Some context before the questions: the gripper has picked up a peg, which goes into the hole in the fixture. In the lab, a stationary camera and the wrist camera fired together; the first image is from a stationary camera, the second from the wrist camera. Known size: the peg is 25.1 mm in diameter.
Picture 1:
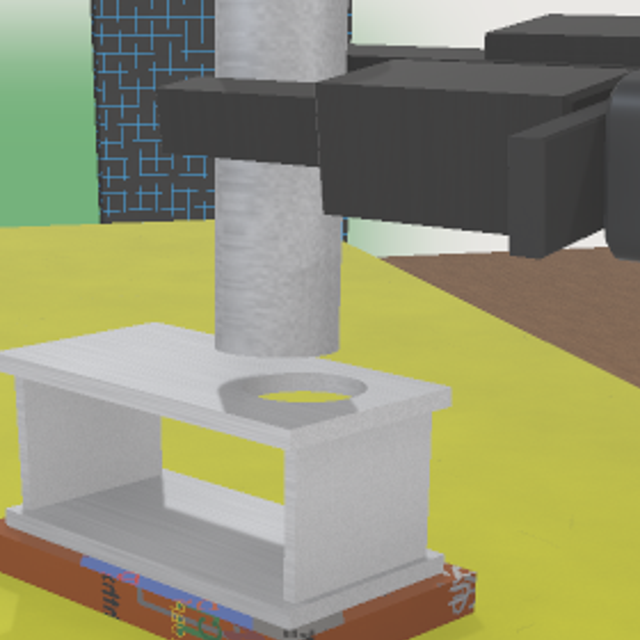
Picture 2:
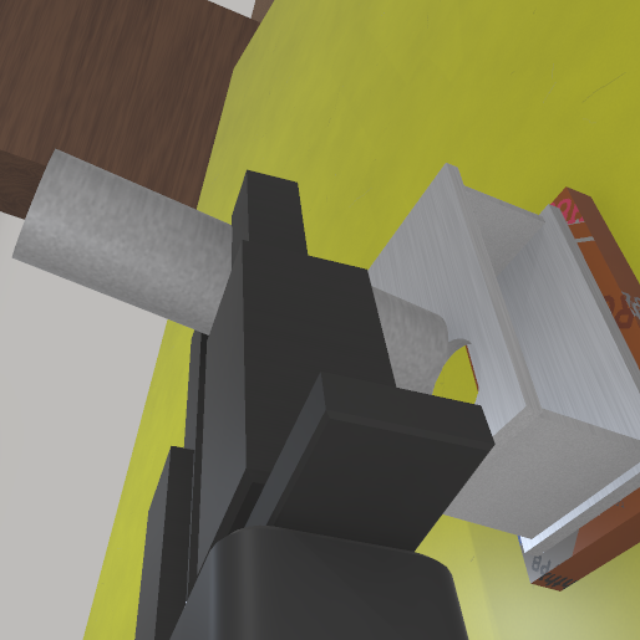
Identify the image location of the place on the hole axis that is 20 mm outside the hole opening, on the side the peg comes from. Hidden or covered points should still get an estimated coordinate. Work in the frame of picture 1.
[305, 286]
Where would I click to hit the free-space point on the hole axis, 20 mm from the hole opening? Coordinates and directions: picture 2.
[372, 365]
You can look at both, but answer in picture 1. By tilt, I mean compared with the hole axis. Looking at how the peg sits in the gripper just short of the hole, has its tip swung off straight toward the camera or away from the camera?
Its tip has swung 3.7° toward the camera.
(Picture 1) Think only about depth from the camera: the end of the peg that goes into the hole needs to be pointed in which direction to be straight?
Away from the camera
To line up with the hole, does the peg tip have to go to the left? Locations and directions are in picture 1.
No
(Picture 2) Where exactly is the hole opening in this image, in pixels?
[446, 389]
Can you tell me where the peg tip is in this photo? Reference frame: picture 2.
[415, 361]
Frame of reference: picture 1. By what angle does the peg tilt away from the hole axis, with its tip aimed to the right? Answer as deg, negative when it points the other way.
-0.7
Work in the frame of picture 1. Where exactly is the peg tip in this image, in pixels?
[276, 348]
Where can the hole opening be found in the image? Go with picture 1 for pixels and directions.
[304, 386]
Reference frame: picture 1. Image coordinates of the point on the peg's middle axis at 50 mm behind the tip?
[280, 84]
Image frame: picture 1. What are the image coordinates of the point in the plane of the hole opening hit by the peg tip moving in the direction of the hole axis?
[276, 381]
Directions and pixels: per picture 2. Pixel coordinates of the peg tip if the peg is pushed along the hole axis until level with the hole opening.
[439, 369]
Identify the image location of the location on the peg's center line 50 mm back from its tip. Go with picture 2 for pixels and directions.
[231, 285]
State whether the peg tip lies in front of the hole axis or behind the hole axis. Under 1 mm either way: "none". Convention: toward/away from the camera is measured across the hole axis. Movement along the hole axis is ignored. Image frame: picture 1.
Behind
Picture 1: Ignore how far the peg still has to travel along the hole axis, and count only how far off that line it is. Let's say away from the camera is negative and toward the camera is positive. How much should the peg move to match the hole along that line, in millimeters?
+4.4 mm
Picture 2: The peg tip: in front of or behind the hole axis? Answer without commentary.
Behind
